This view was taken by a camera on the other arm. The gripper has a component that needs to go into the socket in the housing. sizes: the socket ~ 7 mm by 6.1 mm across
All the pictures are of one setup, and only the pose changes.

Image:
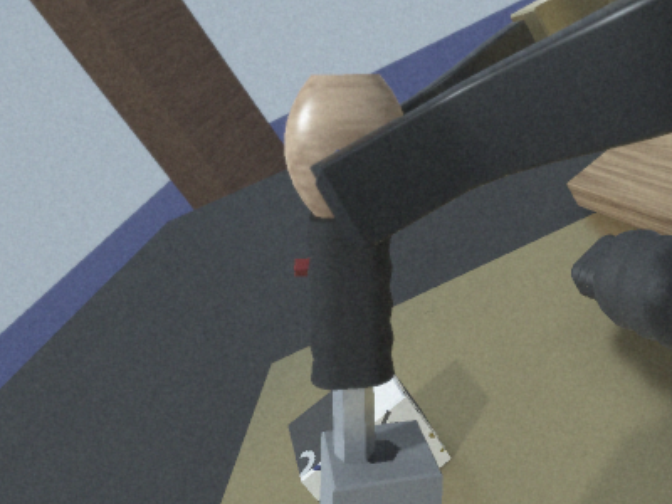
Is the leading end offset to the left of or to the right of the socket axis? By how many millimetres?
4 mm left
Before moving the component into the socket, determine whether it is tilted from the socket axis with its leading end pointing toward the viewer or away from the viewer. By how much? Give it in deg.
0 degrees
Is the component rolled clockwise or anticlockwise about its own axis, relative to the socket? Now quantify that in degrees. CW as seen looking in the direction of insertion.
8 degrees clockwise
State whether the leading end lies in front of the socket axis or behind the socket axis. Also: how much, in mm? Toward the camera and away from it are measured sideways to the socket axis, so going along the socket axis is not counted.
1 mm in front
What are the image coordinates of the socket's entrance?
x=379, y=450
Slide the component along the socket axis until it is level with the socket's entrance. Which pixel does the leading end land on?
x=354, y=454
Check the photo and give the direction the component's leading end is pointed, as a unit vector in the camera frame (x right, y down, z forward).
[0.01, 1.00, 0.09]

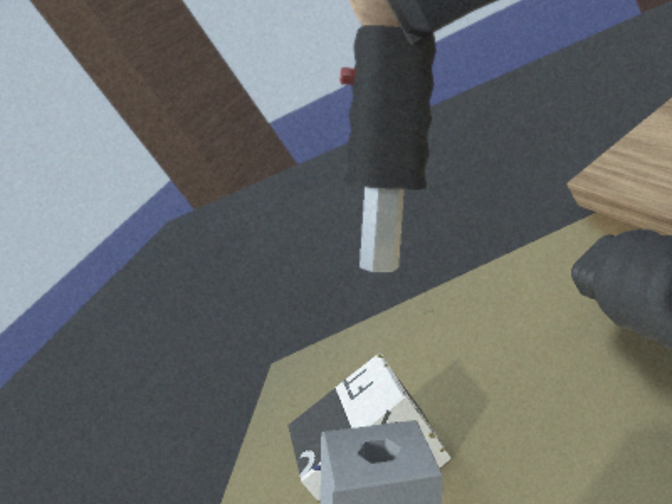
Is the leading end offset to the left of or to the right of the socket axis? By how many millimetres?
1 mm left
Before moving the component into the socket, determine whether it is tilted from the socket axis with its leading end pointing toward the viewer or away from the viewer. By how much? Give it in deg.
4 degrees toward
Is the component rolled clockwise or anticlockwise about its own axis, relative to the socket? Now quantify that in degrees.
0 degrees
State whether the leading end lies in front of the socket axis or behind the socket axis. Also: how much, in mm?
4 mm behind
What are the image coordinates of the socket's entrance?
x=379, y=450
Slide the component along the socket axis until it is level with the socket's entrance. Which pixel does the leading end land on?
x=375, y=436
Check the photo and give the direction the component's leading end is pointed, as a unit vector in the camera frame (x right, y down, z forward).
[-0.07, 1.00, 0.01]

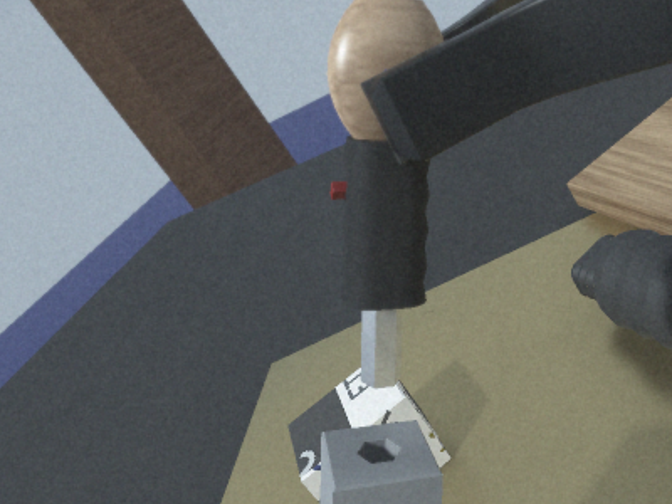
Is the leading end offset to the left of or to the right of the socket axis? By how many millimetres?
0 mm
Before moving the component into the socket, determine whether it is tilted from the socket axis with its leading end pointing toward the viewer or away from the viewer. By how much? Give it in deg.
0 degrees
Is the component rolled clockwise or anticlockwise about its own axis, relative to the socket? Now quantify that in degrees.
0 degrees
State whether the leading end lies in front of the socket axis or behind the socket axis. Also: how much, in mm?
0 mm
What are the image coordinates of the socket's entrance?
x=379, y=450
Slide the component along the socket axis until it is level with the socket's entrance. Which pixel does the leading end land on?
x=379, y=450
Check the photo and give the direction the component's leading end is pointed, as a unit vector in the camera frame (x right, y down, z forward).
[-0.03, 1.00, 0.08]

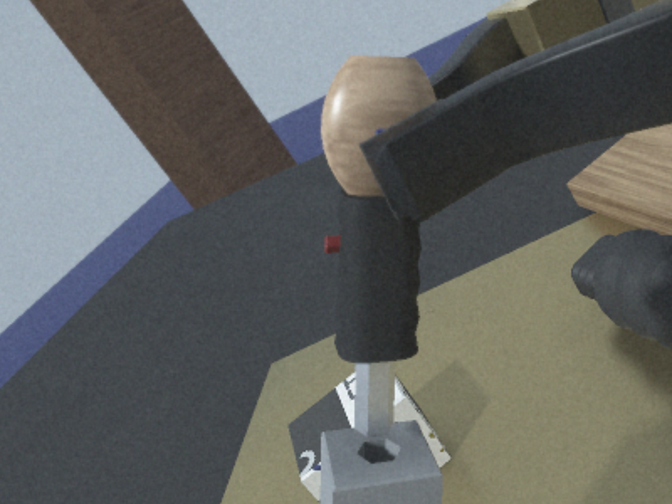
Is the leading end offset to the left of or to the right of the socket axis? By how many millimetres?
1 mm left
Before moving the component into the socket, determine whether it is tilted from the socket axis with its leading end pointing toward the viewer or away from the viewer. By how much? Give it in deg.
0 degrees
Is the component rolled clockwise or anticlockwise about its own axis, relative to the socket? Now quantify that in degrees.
0 degrees
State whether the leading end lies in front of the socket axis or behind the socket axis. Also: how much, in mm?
2 mm behind
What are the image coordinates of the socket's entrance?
x=379, y=450
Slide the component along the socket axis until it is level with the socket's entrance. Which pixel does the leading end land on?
x=373, y=445
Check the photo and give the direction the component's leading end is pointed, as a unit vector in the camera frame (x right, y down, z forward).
[-0.03, 1.00, 0.08]

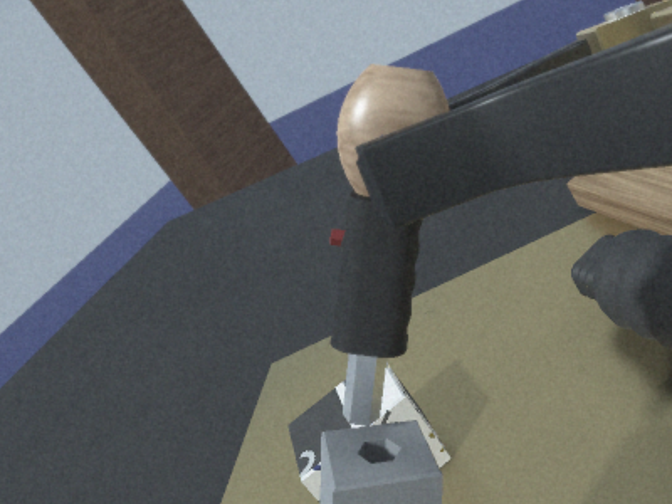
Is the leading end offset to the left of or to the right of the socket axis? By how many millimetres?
3 mm left
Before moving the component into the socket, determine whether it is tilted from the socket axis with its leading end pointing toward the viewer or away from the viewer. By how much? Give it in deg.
1 degree away
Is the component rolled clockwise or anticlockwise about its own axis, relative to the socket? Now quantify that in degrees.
16 degrees clockwise
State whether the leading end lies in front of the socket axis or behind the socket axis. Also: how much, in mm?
7 mm behind
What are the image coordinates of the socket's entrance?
x=379, y=450
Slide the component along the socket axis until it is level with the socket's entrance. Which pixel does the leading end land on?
x=360, y=426
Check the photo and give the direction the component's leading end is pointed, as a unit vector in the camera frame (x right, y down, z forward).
[-0.12, 0.99, 0.10]

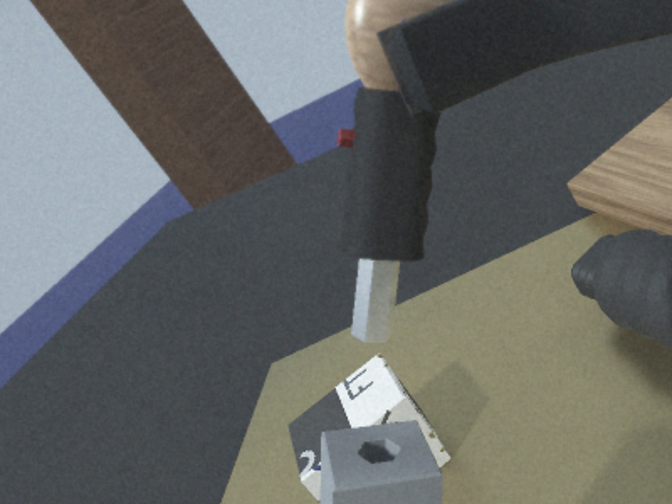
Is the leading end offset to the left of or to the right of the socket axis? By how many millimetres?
2 mm left
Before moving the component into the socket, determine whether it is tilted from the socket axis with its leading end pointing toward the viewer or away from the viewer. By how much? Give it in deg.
1 degree toward
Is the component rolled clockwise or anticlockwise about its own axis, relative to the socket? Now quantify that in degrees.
0 degrees
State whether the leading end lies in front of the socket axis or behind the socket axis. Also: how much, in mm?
0 mm
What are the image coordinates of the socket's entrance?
x=379, y=450
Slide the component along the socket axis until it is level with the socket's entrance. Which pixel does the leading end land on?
x=368, y=452
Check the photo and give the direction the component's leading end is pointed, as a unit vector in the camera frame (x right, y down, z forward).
[-0.11, 0.99, 0.05]

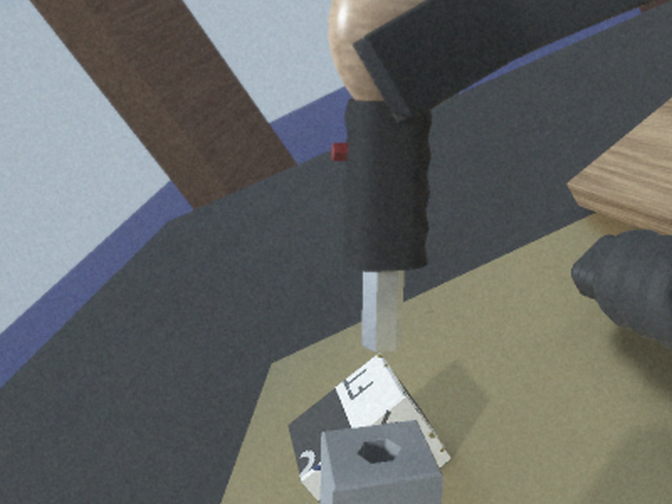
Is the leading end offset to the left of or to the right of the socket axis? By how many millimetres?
0 mm
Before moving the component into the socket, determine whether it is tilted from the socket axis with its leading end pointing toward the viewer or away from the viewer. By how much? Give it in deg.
0 degrees
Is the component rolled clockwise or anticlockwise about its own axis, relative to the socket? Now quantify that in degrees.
0 degrees
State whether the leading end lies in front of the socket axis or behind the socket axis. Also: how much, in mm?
0 mm
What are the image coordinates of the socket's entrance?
x=379, y=450
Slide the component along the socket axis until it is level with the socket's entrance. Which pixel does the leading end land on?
x=379, y=450
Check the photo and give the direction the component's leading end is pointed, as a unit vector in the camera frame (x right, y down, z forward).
[-0.03, 1.00, 0.08]

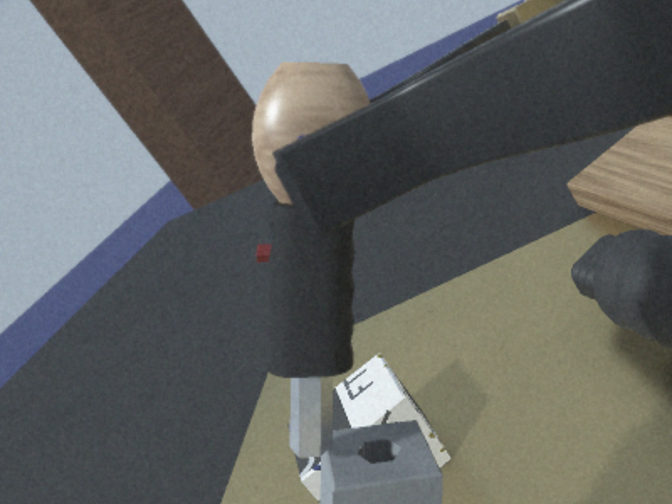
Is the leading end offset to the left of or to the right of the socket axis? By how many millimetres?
11 mm left
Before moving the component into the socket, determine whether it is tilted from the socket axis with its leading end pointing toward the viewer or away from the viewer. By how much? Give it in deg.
3 degrees toward
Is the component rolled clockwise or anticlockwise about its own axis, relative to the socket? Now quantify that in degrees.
10 degrees clockwise
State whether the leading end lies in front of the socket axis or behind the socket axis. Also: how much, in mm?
1 mm in front
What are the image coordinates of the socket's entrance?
x=379, y=450
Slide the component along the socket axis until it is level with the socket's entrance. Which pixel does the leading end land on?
x=310, y=458
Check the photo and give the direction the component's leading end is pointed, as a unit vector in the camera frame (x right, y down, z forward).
[-0.02, 1.00, 0.03]
